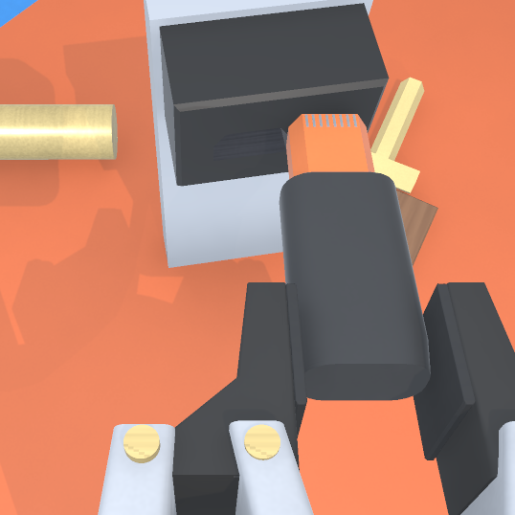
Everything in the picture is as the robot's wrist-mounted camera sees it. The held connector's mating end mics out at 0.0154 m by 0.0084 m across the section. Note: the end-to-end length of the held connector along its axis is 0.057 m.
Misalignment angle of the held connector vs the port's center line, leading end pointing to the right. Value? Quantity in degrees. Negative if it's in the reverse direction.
6
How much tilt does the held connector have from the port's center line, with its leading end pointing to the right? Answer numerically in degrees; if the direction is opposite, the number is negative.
6
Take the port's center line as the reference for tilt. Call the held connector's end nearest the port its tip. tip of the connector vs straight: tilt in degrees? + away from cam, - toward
+14°
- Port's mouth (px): (251, 143)
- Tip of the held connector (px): (326, 129)
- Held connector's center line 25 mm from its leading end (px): (340, 224)
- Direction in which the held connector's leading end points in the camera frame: [0.00, -0.82, 0.57]
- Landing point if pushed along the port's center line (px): (324, 122)
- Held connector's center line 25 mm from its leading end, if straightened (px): (357, 239)
